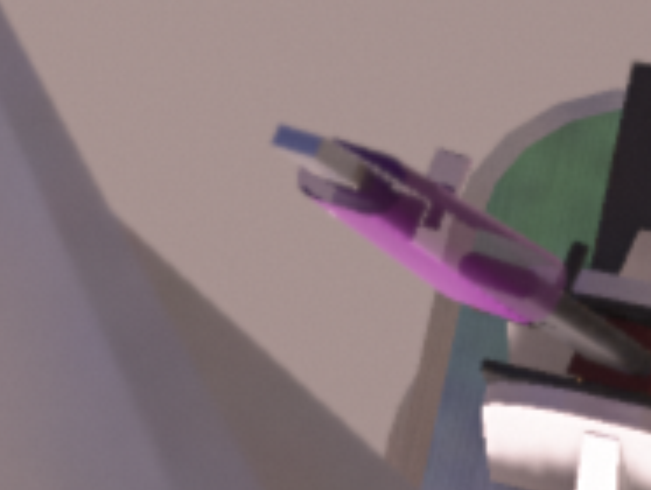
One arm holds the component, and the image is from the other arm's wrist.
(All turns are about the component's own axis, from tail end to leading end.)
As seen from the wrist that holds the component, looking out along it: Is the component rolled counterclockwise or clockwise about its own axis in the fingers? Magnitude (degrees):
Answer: Counterclockwise, 11 degrees
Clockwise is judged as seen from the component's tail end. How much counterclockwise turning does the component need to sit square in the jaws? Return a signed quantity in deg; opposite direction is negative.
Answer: -11
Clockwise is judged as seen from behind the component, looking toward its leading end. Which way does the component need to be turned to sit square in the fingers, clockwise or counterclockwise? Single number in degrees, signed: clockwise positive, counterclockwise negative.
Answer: 11
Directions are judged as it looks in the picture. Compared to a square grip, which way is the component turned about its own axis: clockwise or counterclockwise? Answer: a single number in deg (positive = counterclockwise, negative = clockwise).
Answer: -11
